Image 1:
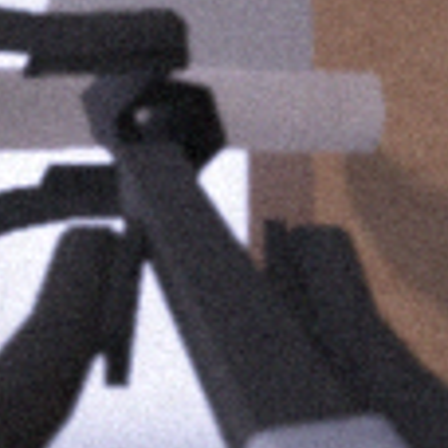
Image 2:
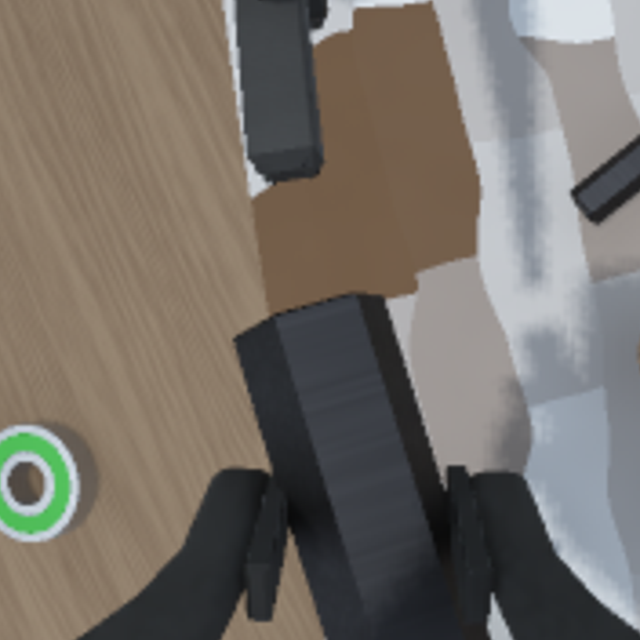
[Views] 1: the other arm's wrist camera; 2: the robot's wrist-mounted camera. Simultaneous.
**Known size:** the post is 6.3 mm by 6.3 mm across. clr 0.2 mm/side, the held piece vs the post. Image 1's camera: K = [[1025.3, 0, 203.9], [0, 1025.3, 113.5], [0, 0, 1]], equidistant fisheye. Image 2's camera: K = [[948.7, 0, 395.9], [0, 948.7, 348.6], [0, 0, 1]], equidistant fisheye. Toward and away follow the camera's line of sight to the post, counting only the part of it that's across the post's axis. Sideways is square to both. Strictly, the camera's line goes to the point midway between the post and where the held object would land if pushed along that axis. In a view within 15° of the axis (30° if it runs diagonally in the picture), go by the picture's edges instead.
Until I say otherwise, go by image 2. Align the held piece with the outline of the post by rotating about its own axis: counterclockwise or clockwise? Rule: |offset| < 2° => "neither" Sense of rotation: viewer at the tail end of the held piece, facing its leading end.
Counterclockwise
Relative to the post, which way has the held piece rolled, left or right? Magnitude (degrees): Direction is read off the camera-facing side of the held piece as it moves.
Right, 15°
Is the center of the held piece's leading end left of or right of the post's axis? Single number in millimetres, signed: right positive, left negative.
1
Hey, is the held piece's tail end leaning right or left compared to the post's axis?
Right
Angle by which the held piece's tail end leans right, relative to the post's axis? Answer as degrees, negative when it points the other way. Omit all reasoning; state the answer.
10
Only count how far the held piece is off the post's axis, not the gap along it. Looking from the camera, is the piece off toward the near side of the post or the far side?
Far side
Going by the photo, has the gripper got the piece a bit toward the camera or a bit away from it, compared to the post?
A bit away from the camera, 5 mm.
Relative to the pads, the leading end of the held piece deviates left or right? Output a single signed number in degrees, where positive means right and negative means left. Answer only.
-18
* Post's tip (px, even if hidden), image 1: (146, 168)
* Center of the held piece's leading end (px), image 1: (170, 132)
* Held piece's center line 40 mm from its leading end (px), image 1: (129, 108)
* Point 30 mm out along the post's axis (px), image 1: (111, 101)
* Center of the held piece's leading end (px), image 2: (308, 315)
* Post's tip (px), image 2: (288, 175)
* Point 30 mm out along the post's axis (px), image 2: (325, 504)
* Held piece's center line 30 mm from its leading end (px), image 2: (403, 618)
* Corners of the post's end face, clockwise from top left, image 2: (254, 172), (311, 164), (320, 178), (266, 187)
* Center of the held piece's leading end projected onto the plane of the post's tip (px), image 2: (295, 189)
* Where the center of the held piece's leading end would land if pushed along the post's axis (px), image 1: (191, 163)
